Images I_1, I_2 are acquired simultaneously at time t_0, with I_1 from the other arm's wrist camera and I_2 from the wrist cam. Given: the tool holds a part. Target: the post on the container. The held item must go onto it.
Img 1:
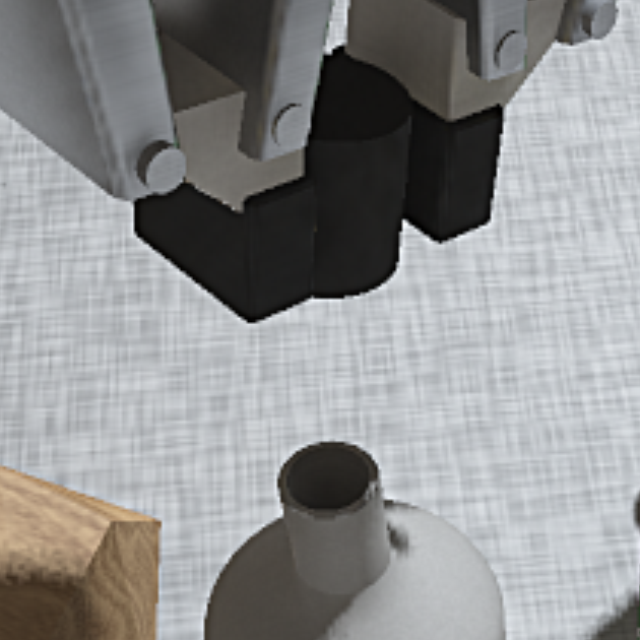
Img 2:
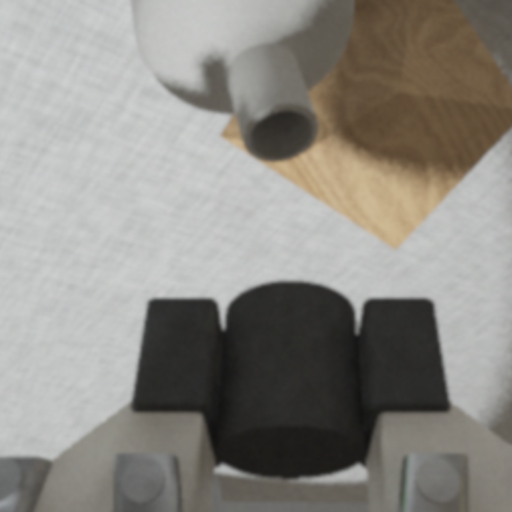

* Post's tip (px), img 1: (328, 478)
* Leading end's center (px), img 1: (318, 252)
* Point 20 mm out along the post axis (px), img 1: (308, 374)
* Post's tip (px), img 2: (281, 135)
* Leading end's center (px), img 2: (290, 315)
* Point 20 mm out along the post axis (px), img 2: (308, 222)
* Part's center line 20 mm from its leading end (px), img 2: (290, 453)
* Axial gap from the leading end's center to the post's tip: 34 mm
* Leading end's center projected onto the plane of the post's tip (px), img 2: (248, 150)
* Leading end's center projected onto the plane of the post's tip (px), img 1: (350, 444)
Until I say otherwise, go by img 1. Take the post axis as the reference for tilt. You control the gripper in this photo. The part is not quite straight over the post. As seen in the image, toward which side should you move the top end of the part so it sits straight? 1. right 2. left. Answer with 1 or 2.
2
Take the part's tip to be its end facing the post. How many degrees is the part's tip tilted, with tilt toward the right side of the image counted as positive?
-10.4°
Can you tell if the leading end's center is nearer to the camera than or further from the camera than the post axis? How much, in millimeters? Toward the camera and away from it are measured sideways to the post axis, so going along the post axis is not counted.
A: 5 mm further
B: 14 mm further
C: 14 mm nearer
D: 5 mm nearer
A
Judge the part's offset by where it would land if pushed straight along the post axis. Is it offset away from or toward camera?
Away
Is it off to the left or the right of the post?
right
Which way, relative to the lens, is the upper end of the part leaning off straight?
Away from the lens
